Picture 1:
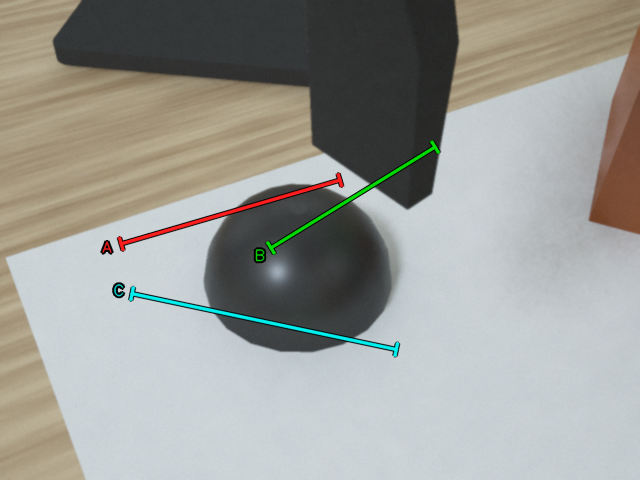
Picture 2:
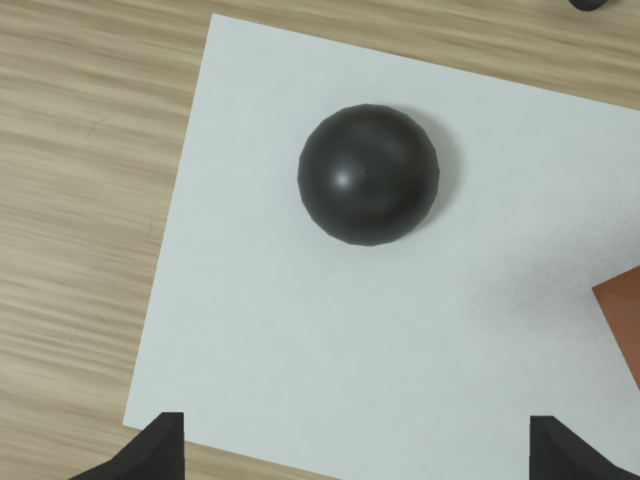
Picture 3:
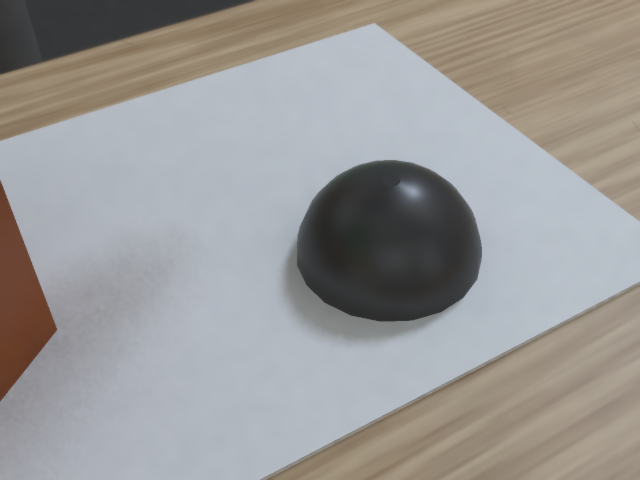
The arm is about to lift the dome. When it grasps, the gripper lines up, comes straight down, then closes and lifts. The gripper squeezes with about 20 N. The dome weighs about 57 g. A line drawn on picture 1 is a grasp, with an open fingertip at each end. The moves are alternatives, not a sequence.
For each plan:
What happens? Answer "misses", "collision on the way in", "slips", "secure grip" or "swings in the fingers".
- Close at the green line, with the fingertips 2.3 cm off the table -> collision on the way in
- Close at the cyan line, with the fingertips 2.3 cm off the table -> misses
